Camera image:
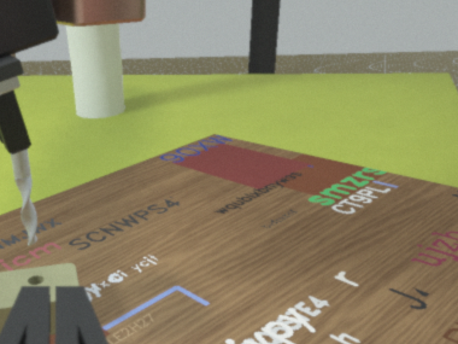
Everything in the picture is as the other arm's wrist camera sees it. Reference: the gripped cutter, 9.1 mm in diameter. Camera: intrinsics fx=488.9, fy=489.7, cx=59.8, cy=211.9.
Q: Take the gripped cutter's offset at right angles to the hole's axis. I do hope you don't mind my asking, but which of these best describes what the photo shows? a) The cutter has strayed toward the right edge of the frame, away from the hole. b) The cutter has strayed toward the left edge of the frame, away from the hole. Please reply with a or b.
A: a
